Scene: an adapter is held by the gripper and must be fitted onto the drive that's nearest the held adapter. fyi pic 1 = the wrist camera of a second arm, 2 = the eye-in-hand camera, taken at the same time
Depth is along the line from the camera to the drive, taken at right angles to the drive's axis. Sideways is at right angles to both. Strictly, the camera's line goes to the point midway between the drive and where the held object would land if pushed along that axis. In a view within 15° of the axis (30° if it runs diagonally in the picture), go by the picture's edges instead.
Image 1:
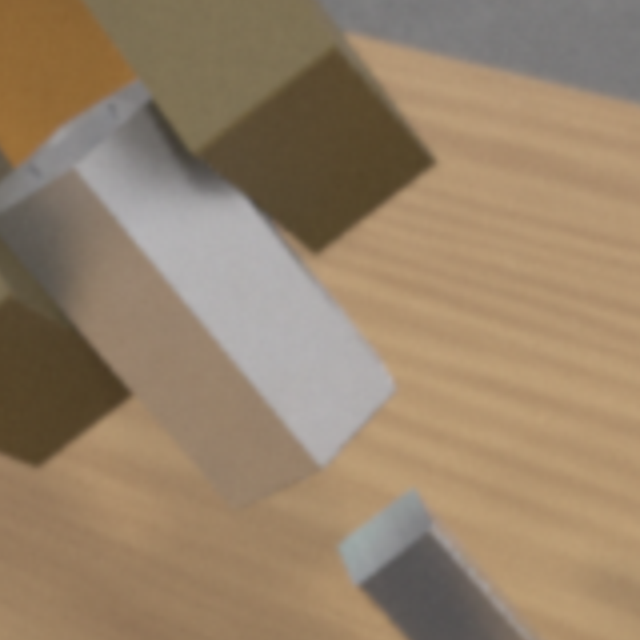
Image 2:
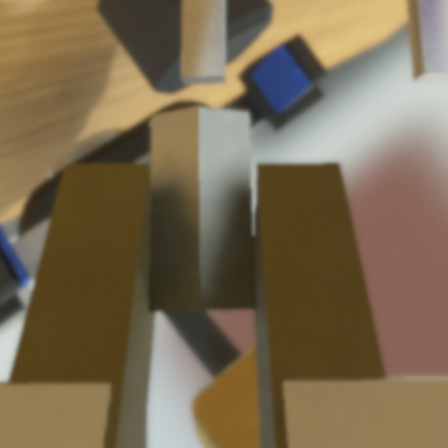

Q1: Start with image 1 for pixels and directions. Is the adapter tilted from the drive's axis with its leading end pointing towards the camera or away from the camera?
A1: towards
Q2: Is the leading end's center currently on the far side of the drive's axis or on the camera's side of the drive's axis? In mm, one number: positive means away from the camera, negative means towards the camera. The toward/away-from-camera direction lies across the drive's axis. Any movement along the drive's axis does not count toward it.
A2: 5
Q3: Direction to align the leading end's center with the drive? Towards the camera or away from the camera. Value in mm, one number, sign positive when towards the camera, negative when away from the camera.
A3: 5
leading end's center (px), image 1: [311, 435]
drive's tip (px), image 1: [384, 535]
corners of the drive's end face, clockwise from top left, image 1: [337, 545], [413, 486], [433, 526], [354, 587]
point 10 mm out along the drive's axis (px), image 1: [289, 427]
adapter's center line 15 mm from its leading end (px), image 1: [164, 257]
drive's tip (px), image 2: [203, 80]
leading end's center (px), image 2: [202, 119]
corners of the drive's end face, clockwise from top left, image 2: [180, 76], [225, 75], [225, 84], [183, 84]
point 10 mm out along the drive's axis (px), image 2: [203, 149]
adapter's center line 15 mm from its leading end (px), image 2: [203, 233]
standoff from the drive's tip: 6 mm
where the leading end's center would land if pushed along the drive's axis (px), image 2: [202, 73]
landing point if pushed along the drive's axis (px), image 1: [369, 502]
